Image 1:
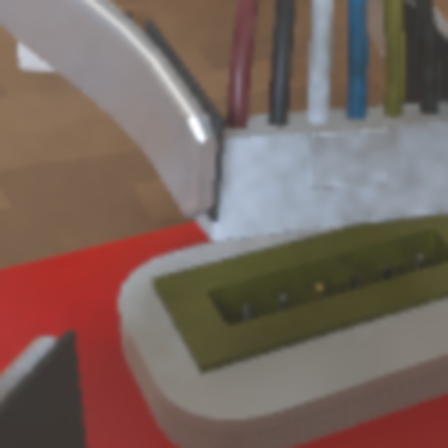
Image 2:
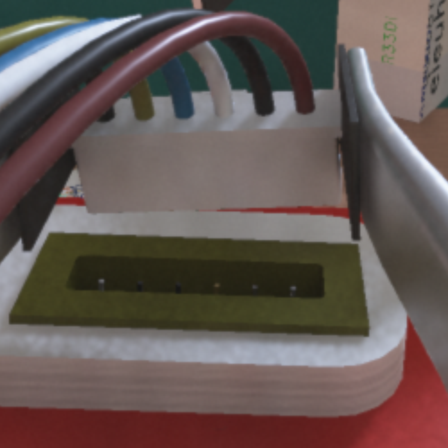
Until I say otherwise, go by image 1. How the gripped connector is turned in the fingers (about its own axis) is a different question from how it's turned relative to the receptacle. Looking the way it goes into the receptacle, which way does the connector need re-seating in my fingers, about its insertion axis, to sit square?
Counterclockwise
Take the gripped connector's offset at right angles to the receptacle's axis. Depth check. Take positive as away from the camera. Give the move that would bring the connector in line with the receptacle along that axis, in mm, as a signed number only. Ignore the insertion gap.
+3
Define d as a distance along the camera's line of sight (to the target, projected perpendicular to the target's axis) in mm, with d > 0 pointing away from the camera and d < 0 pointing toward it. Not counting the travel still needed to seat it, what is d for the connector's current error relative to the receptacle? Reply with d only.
-3
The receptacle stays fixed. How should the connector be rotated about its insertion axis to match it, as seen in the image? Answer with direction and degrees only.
counterclockwise 3 degrees
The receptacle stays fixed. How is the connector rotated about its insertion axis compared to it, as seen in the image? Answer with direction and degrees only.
clockwise 3 degrees
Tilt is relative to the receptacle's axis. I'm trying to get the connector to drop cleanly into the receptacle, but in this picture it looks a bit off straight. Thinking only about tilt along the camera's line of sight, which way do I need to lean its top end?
Toward the camera
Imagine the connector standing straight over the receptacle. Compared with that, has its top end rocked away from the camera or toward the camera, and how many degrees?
Away from the camera, 14 degrees.
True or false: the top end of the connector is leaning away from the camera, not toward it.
True
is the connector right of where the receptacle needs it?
no
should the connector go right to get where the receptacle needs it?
yes
